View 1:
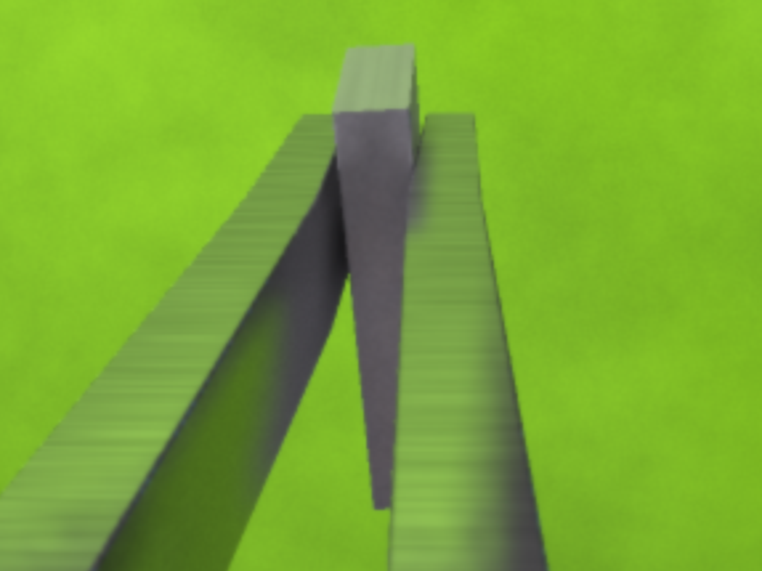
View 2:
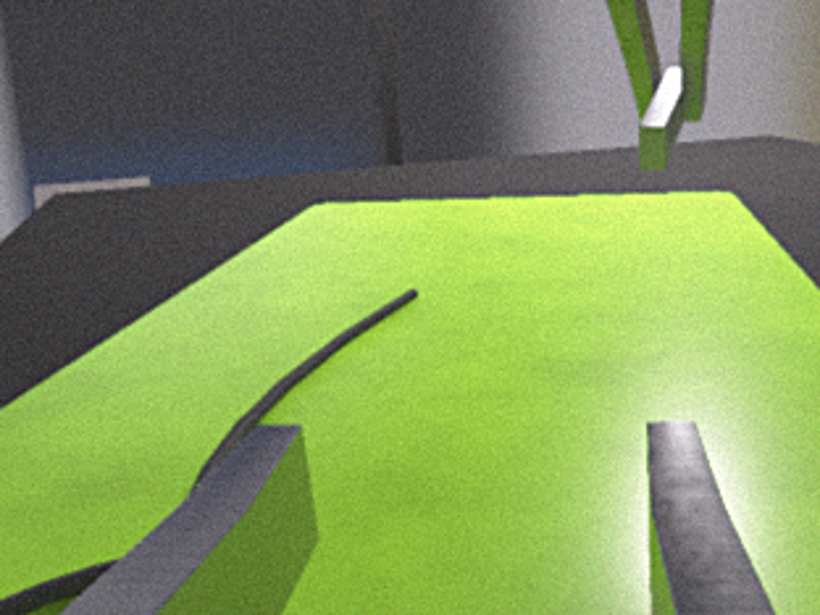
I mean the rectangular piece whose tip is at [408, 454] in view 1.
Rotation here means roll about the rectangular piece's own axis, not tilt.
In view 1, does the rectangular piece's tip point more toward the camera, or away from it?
away

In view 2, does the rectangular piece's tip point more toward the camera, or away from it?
toward

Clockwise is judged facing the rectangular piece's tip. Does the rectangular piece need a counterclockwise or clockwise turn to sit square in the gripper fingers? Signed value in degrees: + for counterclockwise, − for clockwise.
6

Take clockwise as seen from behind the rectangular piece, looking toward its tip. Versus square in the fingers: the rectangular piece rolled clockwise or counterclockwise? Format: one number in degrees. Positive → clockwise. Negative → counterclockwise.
-6
